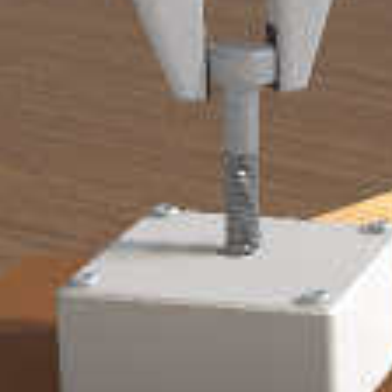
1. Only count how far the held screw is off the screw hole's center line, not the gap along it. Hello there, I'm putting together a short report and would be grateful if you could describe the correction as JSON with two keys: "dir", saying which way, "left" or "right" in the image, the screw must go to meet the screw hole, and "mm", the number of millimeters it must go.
{"dir": "left", "mm": 1.7}
